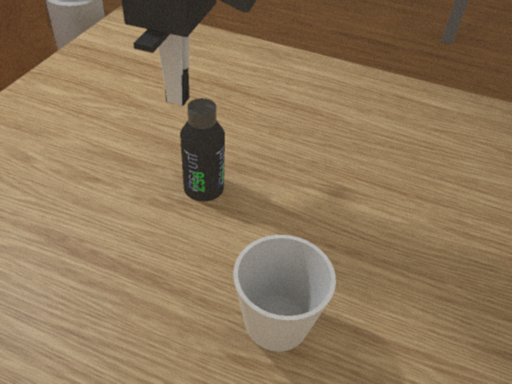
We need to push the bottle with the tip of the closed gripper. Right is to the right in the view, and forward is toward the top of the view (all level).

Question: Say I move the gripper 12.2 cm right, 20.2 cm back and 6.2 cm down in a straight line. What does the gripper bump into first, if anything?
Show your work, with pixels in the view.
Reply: Path of the gripper's tip: [177, 99] to [305, 315]
Height above the table: 10.3 cm to 4.2 cm
After 0.9 cm, a finger hits the bottle at [189, 110].
Answer: The bottle
